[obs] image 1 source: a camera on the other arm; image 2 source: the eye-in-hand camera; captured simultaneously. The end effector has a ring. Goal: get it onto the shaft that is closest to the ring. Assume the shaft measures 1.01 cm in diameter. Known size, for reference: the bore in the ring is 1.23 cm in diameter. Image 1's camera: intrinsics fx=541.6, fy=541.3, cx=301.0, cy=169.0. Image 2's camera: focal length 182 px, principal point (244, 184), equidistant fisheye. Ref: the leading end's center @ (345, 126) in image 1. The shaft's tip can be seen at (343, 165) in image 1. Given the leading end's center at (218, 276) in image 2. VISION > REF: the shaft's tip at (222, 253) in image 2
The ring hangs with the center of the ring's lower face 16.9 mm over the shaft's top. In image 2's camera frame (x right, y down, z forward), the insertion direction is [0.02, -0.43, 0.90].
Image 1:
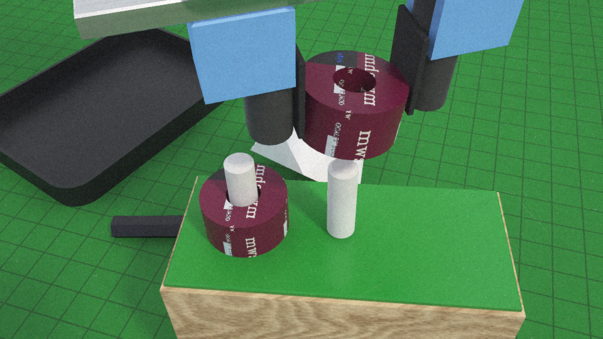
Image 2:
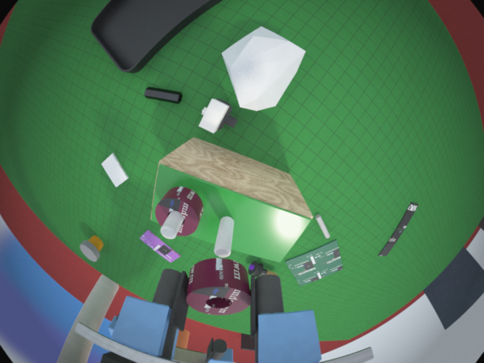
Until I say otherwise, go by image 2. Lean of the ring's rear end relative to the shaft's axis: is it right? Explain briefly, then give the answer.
Leading end at (218, 276)
10 mm back along its center line: (218, 291)
If it were straight, that would be at (216, 291)
The difference has a component of 2.4 px right
At about 2.03 px/mm, that's 2.4 / 2.03 = 1.2 mm
Its rear end leans asin(1.2 / 10) = 7° that way, so its leading end points left
=> yes
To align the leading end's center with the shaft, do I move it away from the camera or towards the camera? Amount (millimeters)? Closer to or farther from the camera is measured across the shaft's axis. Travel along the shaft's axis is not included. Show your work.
Image 2: leading end at (218, 276), shaft at (222, 253)
Image 1: leading end at (345, 126), shaft at (343, 165)
Let g be the gap along the axis, d the offset away from image 2's camera, and s the offset to the right in image 2
s ≈ 0.1 mm
In image 2 it looks 12.6 mm out along the axis: 0.74 g + 0.68 d = 12.6
In image 1 it looks 11.9 mm out along the axis: 0.71 g - 0.69 d + 0.13 s = 11.9
Solving: g = 16.9 mm, d = 0.2 mm
=> 0.2 mm towards
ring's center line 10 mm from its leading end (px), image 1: (350, 99)
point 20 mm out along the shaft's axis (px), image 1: (345, 117)
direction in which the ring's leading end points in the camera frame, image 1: [-0.09, 0.72, 0.69]
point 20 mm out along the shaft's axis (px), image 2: (217, 280)
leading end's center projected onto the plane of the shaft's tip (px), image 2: (222, 253)
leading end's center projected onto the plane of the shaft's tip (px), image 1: (343, 166)
